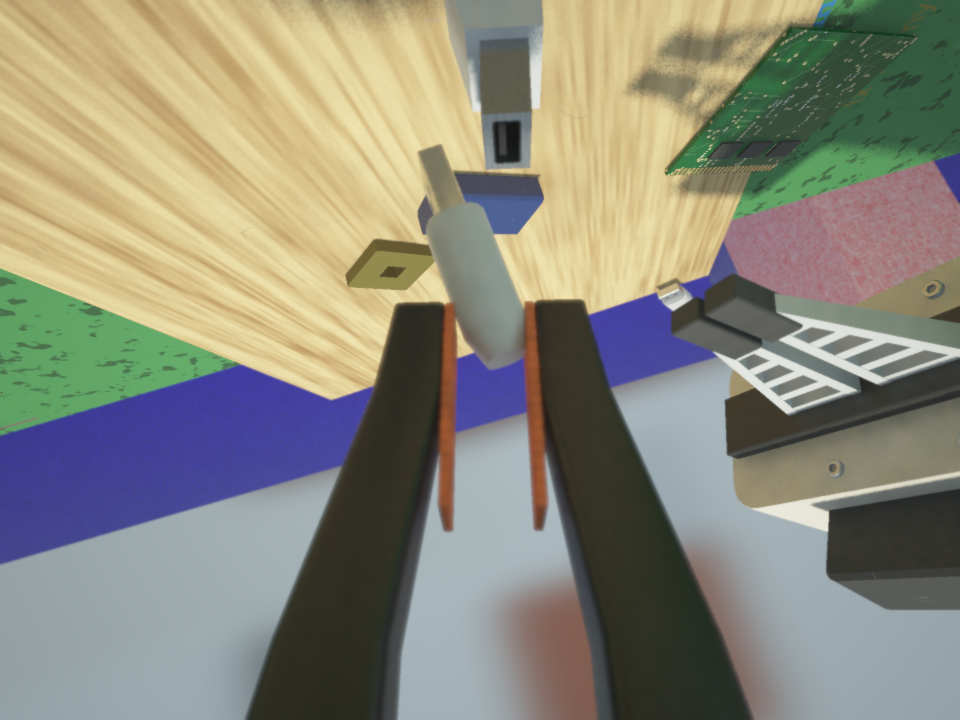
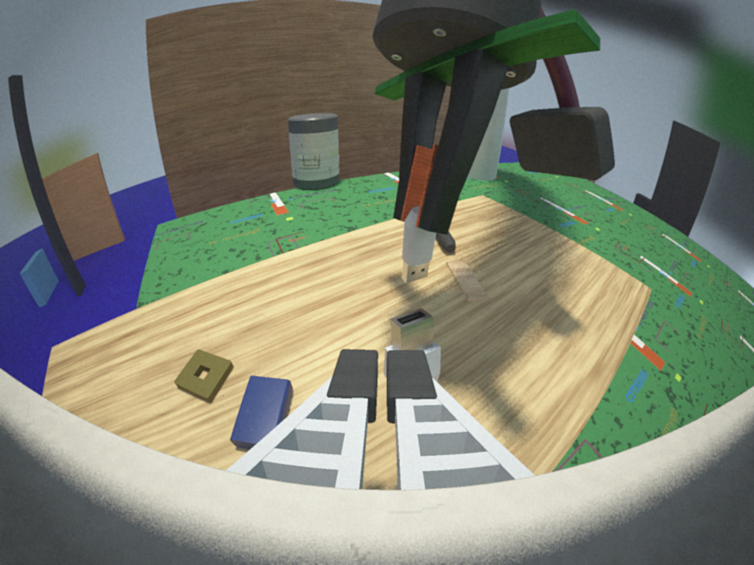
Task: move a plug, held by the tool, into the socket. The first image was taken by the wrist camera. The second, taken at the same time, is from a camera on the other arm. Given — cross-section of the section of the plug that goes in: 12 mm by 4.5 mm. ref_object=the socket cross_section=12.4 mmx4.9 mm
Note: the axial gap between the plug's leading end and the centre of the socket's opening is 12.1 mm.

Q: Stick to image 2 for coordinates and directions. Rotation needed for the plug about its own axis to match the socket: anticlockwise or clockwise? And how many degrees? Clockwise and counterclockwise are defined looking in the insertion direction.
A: 2.3° anticlockwise
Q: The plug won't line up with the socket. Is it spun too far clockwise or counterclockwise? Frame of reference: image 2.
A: It's spun 2.3° too far clockwise.
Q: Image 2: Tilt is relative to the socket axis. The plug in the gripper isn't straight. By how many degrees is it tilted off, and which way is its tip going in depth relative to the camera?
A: 17.9°, tip away from the camera
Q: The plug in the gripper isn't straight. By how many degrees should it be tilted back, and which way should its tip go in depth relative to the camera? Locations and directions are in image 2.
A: 17.9°, tip toward the camera
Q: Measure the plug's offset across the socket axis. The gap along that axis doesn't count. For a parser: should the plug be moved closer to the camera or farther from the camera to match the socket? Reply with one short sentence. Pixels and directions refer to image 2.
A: It should be moved closer to the camera.
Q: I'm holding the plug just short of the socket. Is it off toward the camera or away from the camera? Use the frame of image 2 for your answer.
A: It's off away from the camera.
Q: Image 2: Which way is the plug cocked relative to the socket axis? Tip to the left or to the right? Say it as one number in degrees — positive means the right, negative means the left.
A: -7.2
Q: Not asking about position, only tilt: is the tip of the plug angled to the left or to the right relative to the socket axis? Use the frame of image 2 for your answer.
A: Left
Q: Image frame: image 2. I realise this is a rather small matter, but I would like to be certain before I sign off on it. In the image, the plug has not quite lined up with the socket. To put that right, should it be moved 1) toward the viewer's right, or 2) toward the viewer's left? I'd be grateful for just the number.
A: 2
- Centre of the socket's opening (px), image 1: (507, 143)
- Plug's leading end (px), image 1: (432, 167)
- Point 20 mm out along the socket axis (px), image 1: (509, 233)
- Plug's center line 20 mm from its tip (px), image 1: (470, 266)
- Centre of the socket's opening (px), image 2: (411, 317)
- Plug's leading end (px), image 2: (414, 277)
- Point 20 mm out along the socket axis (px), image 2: (409, 276)
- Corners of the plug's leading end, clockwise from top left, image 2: (401, 278), (422, 271), (427, 277), (405, 283)
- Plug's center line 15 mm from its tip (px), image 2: (417, 252)
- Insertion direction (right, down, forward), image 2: [0.09, 0.91, 0.41]
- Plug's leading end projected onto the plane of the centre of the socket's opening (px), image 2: (415, 299)
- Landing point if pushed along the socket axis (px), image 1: (433, 109)
